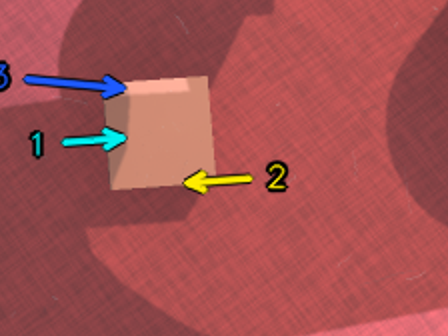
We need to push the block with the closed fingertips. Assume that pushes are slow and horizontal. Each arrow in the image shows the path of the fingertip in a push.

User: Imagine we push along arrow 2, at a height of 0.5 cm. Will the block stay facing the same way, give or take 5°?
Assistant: No.
